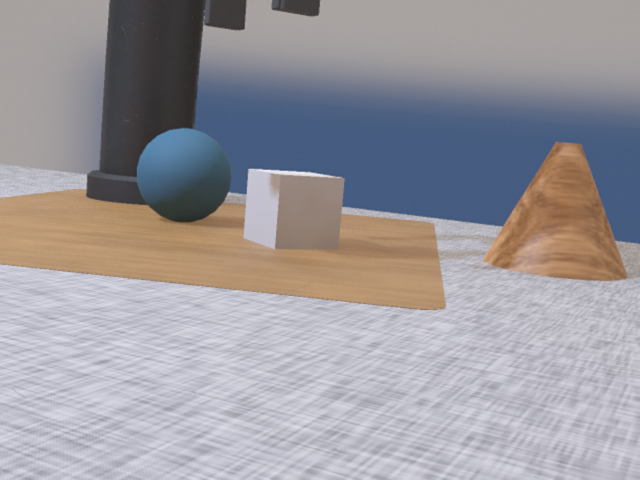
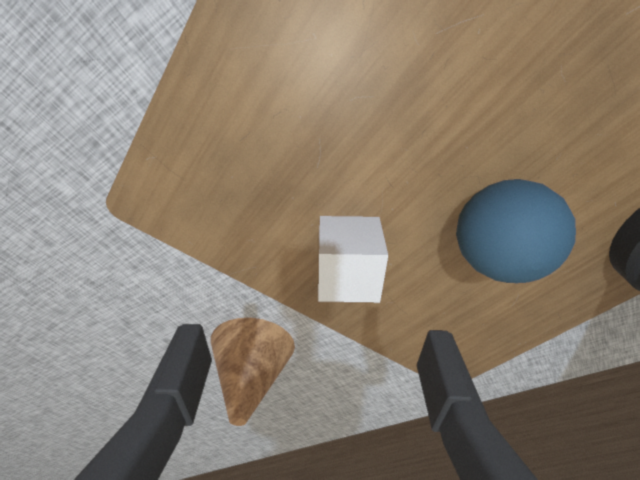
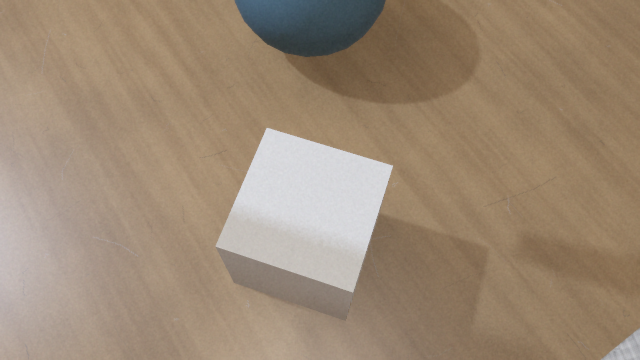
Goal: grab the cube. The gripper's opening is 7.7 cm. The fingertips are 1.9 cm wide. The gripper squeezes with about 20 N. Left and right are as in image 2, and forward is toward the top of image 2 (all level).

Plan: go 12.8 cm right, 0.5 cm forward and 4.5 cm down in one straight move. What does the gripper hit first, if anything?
Nothing
